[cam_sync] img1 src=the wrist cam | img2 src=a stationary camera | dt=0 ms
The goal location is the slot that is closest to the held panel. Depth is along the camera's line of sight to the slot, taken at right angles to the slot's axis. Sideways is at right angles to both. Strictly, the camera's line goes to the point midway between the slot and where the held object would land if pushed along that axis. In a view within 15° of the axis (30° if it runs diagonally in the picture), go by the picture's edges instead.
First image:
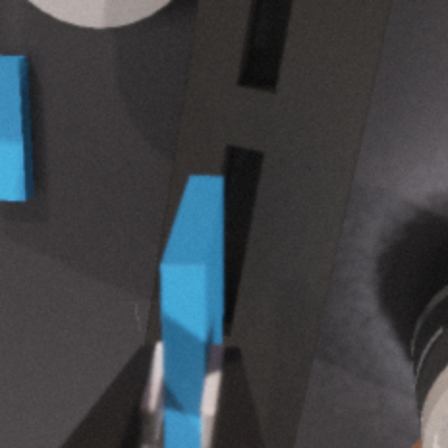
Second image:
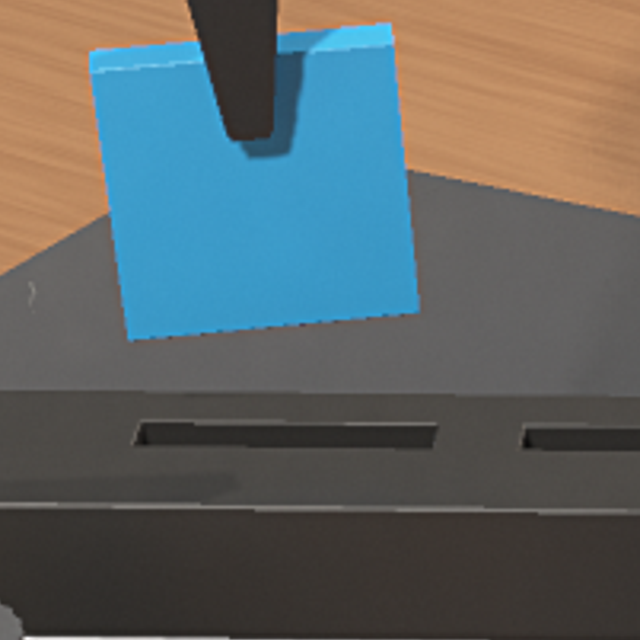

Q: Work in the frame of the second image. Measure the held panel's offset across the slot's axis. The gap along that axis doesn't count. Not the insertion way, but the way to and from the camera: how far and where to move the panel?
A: 1.1 mm closer to the camera
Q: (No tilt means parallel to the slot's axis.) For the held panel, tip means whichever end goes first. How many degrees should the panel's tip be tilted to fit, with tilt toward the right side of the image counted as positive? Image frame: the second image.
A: -3°
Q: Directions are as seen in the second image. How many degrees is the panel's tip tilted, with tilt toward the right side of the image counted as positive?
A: 3°
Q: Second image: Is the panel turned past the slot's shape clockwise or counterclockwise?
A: counterclockwise
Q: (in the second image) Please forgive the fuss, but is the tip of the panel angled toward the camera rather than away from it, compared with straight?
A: No
